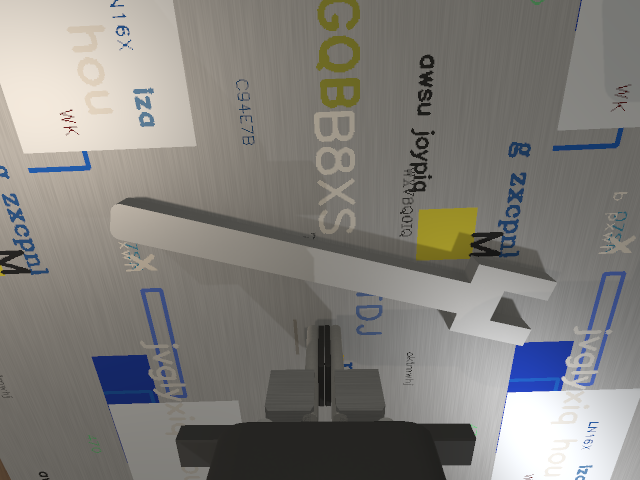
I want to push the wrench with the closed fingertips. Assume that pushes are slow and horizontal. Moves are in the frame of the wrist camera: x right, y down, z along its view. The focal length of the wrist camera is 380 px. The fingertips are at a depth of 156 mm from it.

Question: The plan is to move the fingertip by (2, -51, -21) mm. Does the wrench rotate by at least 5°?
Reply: Yes.

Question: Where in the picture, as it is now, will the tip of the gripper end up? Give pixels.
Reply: (329, 216)

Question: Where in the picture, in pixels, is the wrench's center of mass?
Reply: (354, 269)

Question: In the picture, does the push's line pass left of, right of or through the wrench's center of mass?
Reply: Left of it
